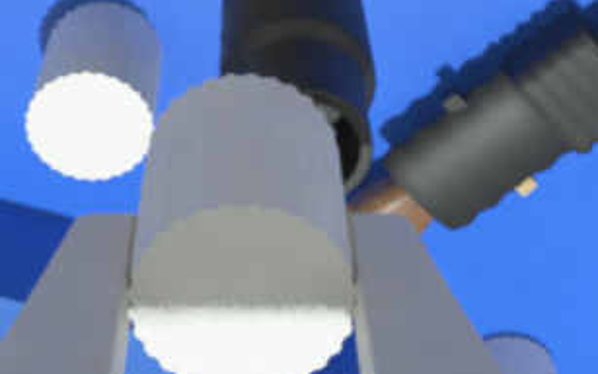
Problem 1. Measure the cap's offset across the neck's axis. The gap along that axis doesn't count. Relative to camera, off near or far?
Near
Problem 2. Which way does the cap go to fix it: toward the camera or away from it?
Away from the camera, 2 mm.
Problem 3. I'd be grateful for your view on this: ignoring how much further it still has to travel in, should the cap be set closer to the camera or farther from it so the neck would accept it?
farther
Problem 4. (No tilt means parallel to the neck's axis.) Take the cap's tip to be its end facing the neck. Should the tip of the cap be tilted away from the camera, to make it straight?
No
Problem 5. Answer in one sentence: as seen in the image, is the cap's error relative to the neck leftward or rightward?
Its error is leftward.
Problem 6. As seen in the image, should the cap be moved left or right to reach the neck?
Right
